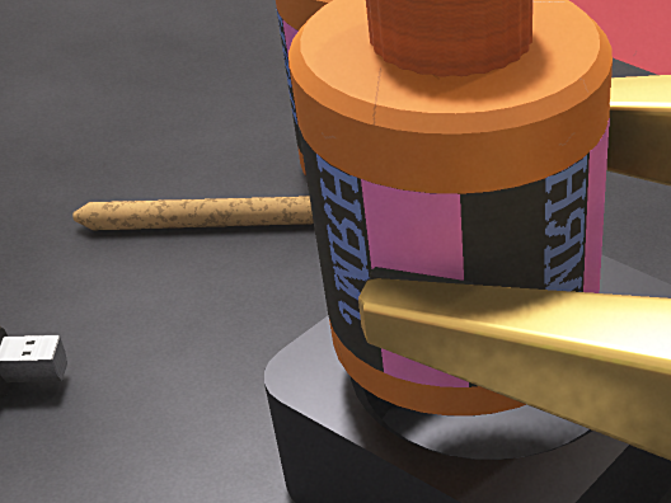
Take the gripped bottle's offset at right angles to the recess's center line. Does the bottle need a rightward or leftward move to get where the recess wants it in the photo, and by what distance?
Rightward, 4.9 mm
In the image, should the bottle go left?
No
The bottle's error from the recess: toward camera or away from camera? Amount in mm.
Toward camera, 1.7 mm.
